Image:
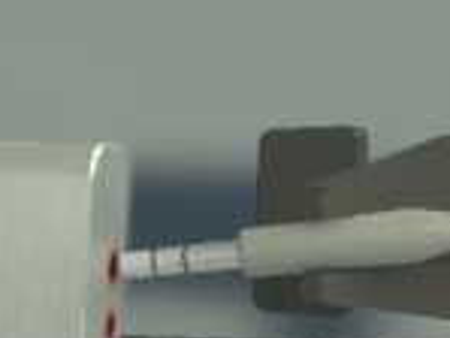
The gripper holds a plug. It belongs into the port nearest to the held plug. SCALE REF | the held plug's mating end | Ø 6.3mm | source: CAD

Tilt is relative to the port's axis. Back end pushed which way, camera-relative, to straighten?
Away from the camera.
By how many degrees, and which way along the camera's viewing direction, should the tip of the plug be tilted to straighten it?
5° toward the camera
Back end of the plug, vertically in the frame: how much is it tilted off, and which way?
10°, up
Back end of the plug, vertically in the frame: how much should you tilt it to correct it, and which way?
10°, down
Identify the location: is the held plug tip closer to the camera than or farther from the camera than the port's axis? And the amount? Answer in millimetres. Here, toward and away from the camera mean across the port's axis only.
Can't tell exactly from this view: probably between 4.0 mm closer and 6.0 mm farther. A closer look or another angle would help.
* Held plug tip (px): (120, 266)
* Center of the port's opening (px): (113, 266)
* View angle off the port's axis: 72°
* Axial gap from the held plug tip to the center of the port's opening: 1.7 mm
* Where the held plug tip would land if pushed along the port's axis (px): (113, 265)
